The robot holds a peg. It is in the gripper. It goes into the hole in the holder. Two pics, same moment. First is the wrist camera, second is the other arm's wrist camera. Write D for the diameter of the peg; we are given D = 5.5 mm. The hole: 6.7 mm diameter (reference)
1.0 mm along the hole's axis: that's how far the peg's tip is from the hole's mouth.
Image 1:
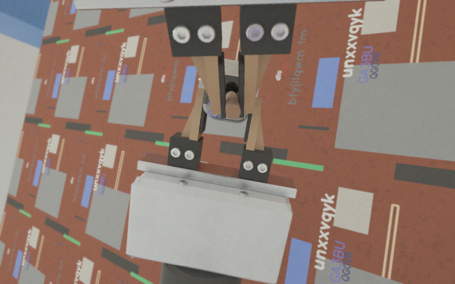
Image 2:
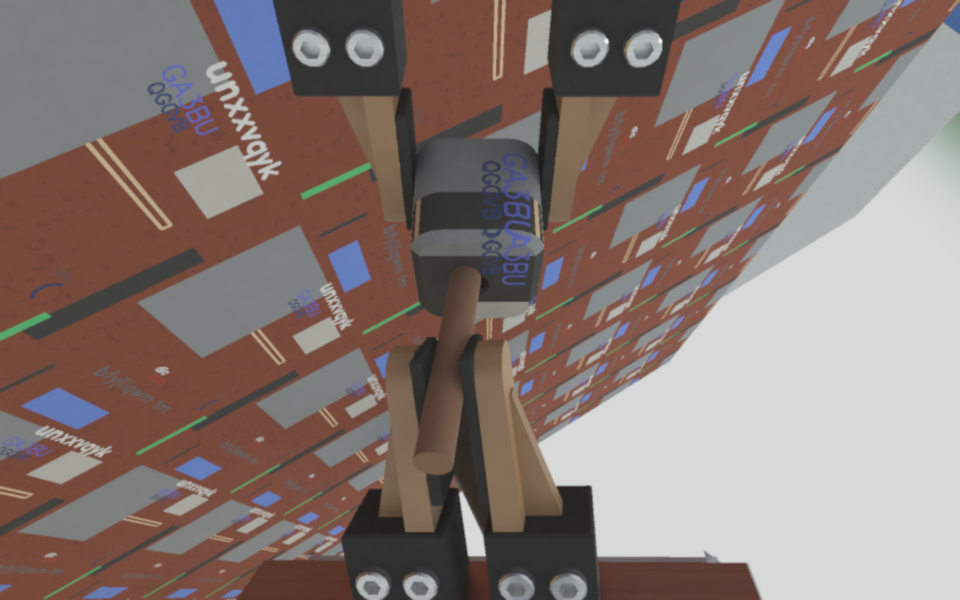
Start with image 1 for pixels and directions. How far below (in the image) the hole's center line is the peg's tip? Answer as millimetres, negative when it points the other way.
4.3
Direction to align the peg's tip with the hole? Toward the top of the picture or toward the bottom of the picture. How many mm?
4.3 mm up
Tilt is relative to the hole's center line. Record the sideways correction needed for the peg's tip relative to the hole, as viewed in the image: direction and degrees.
Right, 3.0°
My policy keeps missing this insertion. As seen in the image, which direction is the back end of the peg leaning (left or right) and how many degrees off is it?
Right, 3.0 degrees
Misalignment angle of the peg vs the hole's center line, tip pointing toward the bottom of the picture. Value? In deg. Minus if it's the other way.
-17.4
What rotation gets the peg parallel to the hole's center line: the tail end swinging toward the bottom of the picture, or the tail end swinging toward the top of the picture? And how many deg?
17.4° up
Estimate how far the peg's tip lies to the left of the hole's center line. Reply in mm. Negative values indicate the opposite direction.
0.2
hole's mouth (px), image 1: (231, 88)
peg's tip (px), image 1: (231, 96)
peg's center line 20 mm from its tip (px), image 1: (232, 103)
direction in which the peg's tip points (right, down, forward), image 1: [0.00, -0.30, 0.96]
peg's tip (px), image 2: (466, 277)
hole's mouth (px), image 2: (469, 285)
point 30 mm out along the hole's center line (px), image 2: (467, 441)
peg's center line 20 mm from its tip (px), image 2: (451, 360)
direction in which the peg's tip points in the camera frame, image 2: [0.10, -0.68, 0.73]
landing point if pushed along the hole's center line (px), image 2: (466, 273)
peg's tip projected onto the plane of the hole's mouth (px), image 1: (231, 97)
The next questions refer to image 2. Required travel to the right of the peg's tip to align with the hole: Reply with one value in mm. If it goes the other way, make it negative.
0.6
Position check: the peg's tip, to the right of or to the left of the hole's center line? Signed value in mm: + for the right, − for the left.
-0.6
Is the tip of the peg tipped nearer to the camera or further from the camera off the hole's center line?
further
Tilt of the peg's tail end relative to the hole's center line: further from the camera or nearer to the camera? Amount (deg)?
16.6° nearer
